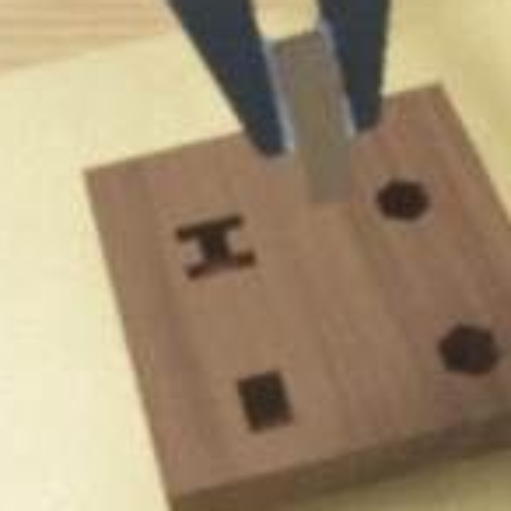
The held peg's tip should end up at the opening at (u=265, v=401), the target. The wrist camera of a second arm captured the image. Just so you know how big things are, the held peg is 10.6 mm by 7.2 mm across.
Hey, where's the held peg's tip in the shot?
[321, 177]
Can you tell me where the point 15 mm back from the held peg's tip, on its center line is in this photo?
[312, 108]
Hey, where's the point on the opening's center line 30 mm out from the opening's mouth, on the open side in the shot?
[246, 281]
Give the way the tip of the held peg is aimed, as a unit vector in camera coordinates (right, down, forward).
[0.18, 0.77, 0.61]
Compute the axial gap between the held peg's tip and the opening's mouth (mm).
43
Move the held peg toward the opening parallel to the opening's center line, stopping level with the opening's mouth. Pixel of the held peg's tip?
[342, 356]
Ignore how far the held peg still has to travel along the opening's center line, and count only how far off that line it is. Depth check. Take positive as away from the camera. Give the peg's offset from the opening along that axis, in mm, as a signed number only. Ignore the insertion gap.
+7
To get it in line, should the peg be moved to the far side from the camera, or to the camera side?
To the camera side, 7 mm.
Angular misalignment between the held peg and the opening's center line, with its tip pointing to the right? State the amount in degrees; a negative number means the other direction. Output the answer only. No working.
1
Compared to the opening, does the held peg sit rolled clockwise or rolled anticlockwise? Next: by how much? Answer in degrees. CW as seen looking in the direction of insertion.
2 degrees anticlockwise
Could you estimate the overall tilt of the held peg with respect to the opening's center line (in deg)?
1
